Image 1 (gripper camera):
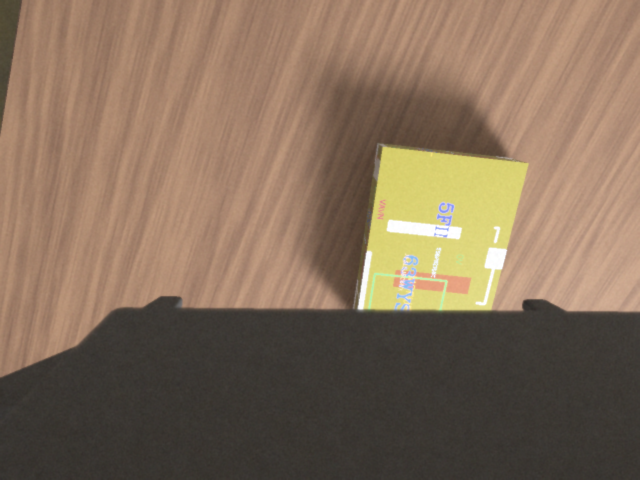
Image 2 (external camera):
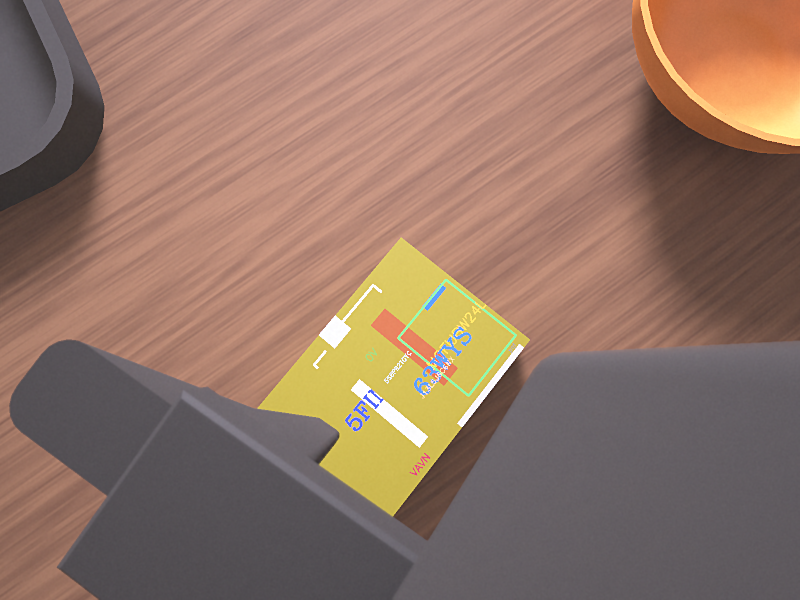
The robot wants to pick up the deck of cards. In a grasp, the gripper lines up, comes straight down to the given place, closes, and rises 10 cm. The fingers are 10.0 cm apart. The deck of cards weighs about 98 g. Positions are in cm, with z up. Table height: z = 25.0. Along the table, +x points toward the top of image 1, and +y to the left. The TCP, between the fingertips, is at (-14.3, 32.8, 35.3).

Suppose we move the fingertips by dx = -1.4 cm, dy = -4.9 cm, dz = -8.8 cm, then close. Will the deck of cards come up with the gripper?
Yes

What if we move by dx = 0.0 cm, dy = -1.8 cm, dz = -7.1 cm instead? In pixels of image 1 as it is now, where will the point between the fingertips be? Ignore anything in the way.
(381, 233)

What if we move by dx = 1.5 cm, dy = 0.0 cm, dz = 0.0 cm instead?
(353, 253)

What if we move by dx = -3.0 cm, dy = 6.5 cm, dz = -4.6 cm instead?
(188, 317)
